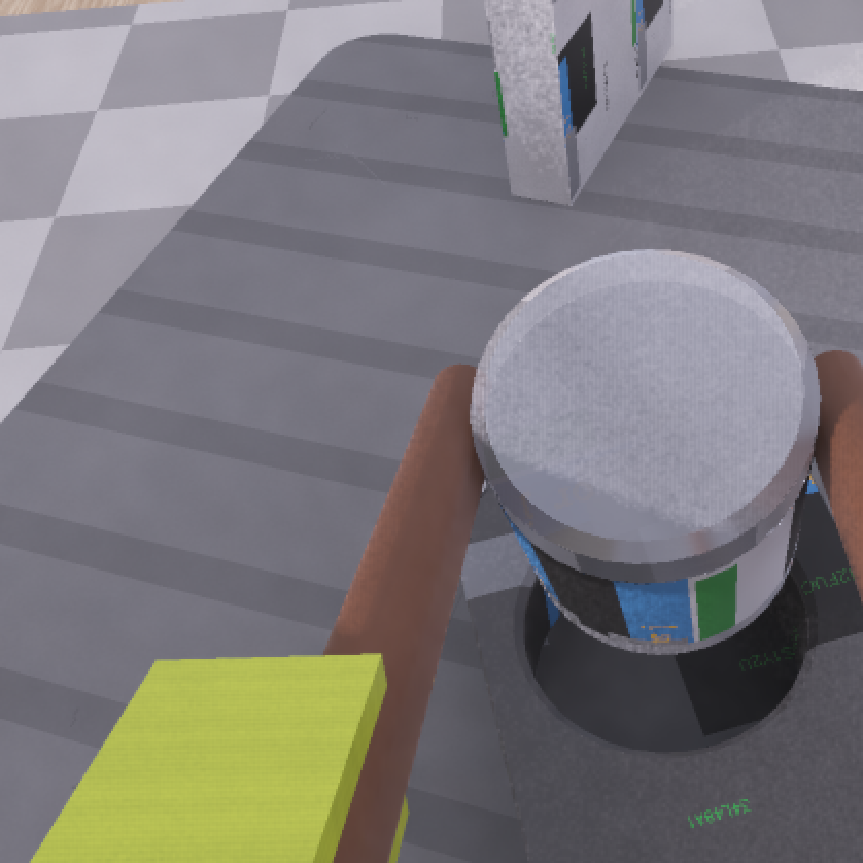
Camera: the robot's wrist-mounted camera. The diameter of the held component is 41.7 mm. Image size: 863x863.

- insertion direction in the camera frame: [0.05, 0.65, 0.76]
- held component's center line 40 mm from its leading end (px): [645, 414]
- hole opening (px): [664, 614]

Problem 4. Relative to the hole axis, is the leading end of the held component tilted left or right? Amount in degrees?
right, 3°

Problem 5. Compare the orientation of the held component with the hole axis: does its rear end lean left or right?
left
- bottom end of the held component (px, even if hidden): [662, 525]

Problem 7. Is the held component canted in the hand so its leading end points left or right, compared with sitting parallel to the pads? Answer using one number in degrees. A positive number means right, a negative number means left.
3
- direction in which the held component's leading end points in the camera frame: [0.09, 0.41, 0.91]

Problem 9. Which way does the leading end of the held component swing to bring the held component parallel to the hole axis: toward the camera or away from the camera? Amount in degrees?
toward, 16°
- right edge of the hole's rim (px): [808, 611]
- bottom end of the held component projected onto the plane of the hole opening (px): [663, 578]

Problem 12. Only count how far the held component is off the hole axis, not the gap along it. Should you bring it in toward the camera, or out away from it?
In toward the camera
